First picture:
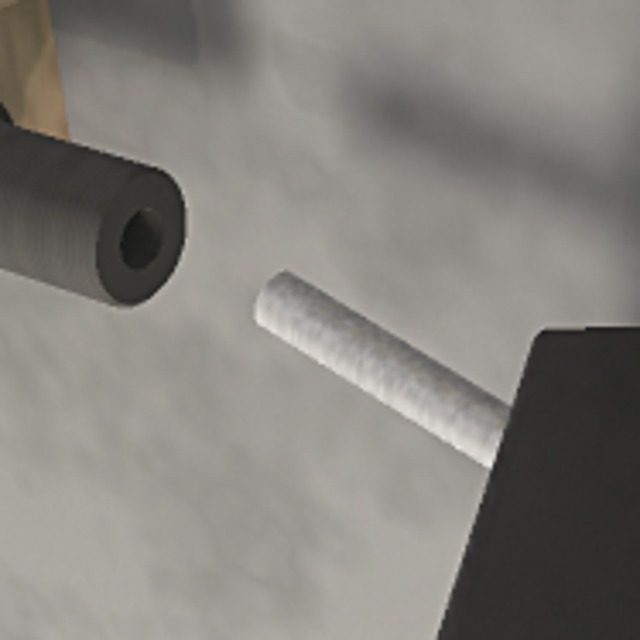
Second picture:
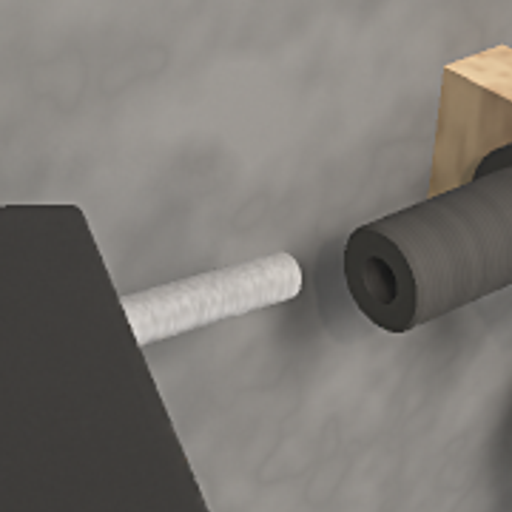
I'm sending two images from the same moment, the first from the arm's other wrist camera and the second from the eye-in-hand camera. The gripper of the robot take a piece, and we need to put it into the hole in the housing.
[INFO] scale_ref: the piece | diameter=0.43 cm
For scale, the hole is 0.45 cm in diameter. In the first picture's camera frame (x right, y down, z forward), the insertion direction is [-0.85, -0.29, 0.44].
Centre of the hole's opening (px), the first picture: x=142, y=239
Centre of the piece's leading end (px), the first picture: x=276, y=298
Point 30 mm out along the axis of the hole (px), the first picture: x=495, y=351
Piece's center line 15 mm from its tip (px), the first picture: x=436, y=398
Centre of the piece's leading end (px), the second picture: x=282, y=275
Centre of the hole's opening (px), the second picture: x=379, y=280
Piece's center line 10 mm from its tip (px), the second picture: x=203, y=299
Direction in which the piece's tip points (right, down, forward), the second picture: [0.75, -0.21, 0.62]
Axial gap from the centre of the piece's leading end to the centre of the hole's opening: 9.9 mm
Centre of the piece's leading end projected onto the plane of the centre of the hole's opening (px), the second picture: x=366, y=241
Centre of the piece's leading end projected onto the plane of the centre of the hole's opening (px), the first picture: x=168, y=264

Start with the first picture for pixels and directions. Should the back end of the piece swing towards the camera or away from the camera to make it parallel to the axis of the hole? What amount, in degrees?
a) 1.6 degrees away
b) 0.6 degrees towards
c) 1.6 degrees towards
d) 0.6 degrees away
c

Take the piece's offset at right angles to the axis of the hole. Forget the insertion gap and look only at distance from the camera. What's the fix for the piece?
Move it toward the camera.

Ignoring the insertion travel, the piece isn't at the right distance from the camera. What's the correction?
Bring it closer to the camera.

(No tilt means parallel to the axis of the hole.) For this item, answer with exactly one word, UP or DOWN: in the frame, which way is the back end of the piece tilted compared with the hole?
DOWN
